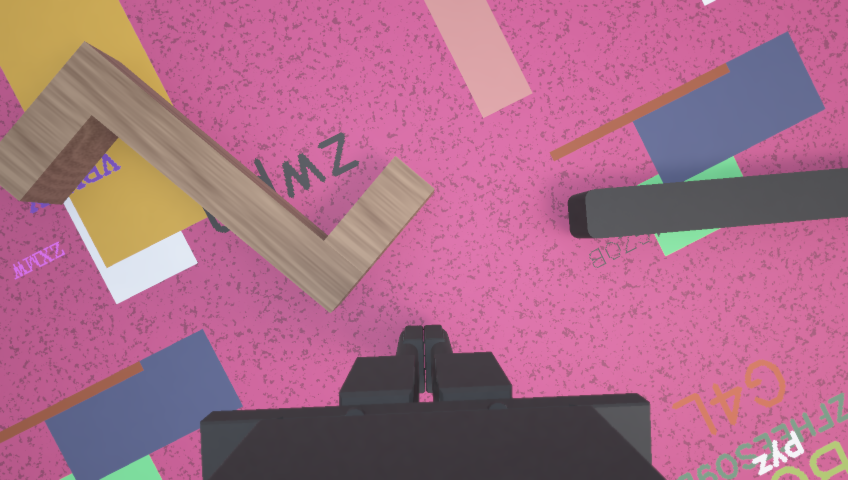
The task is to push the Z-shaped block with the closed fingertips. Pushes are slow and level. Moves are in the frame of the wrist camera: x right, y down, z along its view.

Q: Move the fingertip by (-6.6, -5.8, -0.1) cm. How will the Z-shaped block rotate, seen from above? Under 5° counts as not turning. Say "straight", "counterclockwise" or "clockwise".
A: straight

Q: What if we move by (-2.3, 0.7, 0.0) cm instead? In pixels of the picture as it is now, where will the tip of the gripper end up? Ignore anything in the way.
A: (373, 363)

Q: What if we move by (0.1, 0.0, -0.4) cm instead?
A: (425, 351)
